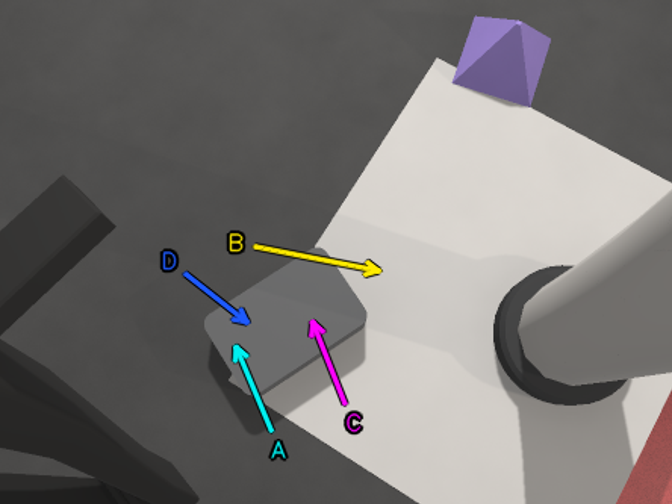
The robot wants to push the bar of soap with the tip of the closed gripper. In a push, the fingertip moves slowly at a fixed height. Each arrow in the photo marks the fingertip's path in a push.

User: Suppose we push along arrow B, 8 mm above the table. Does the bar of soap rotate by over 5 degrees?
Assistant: Yes
